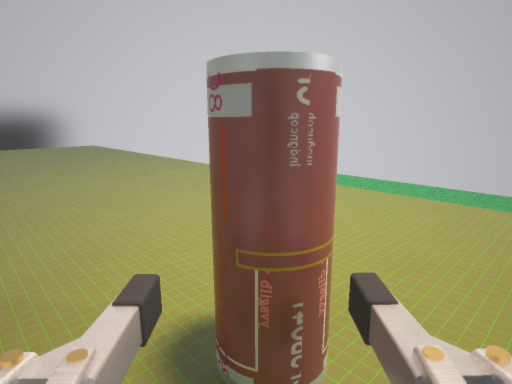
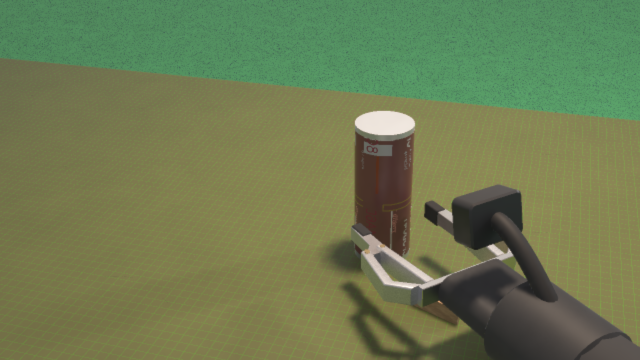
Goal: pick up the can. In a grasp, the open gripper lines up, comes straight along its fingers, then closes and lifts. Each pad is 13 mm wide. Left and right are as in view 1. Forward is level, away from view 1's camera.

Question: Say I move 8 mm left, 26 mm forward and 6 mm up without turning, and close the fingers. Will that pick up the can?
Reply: No

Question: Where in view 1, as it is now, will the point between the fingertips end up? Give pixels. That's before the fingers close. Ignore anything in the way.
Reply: [238, 250]

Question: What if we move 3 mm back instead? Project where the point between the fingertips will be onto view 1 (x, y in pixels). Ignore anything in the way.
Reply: [255, 297]

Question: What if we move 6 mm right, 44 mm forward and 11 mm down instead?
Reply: [267, 267]

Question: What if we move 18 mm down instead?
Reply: [255, 336]

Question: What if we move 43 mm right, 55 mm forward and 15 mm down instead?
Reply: [333, 263]
